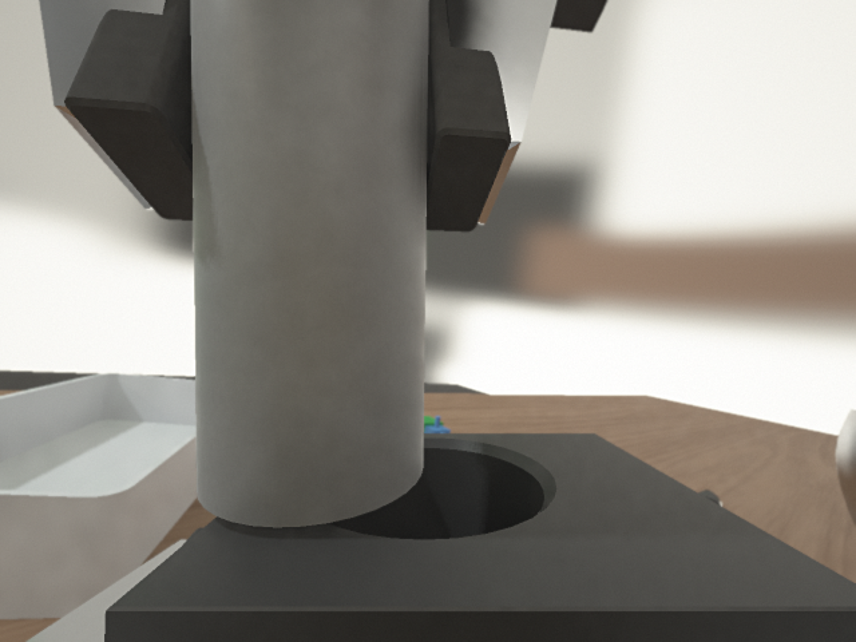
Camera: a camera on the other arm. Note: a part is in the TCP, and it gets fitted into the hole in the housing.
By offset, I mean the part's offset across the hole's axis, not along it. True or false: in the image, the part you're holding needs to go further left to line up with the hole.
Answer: False
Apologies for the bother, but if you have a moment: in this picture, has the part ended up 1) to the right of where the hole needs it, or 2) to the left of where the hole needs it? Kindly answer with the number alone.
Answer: 2
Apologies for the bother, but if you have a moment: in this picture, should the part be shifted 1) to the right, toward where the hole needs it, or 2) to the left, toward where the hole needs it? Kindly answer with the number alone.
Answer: 1
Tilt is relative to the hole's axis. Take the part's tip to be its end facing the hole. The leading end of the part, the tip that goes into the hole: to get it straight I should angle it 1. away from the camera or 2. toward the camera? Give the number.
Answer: 2
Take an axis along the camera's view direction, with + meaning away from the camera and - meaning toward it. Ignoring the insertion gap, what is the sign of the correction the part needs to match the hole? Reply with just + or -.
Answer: +
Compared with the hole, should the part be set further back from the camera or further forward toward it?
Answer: Further back
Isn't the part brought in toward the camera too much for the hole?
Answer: Yes
